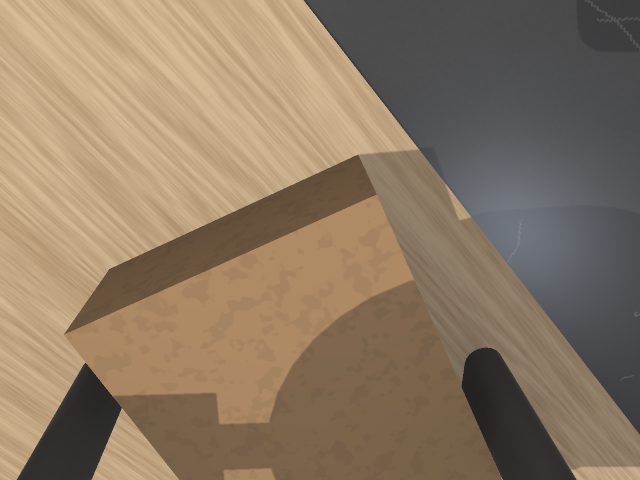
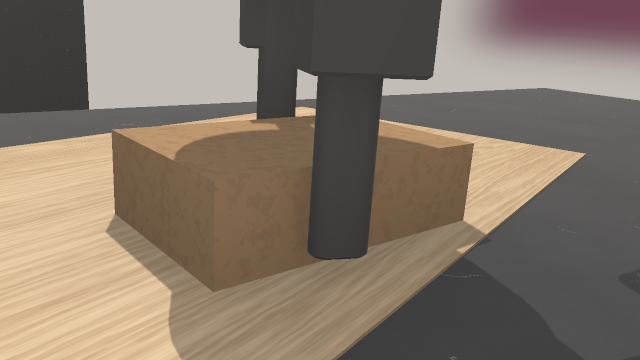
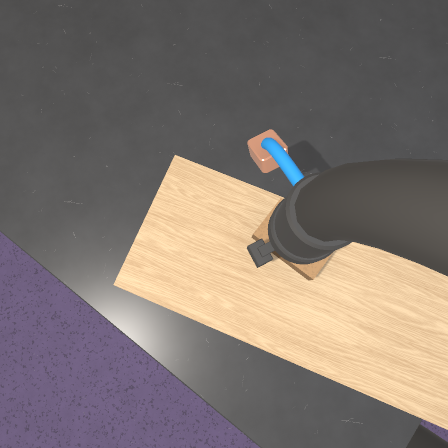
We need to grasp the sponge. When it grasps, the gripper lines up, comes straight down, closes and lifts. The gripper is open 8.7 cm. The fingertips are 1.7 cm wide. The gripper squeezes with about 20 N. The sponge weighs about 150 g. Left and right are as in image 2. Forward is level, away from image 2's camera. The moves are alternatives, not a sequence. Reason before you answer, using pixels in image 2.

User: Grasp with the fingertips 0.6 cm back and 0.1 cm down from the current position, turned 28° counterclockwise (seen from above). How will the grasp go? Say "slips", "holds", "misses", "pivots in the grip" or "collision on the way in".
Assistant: Open fingertips: (227, 175) and (397, 247)
Their height above the table: 0.4 cm
Way in: clear.
The fingers overlap it by 2.4 cm from their tips.
Width at the pads: 6.5 cm
Once gripped, the pads press on it head-on.
Weight: about 150 g
Center of mass: (298, 177), 0.1 cm horizontally from the middle of where it's gripped
The pads can hold that.
Answer: holds

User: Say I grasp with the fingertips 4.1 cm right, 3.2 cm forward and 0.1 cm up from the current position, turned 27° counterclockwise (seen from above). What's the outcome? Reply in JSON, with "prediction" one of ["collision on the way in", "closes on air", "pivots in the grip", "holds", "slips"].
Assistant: Open fingertips: (329, 154) and (497, 206)
Their height above the table: 0.6 cm
Way in: clear.
The fingers overlap it by 2.2 cm from their tips.
They meet a corner or a slope.
That's too steep for friction to hold.
Answer: {"prediction": "slips"}

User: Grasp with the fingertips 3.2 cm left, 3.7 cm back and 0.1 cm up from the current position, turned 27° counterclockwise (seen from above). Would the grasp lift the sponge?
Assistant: Open fingertips: (118, 189) and (271, 286)
Their height above the table: 0.5 cm
Way in: clear.
The fingers overlap it by 2.3 cm from their tips.
Width at the pads: 6.4 cm
Once gripped, the pads press on it head-on.
Weight: about 150 g
Center of mass: (298, 177), 4.6 cm horizontally from the middle of where it's gripped
The pads can hold that.
Answer: Yes.
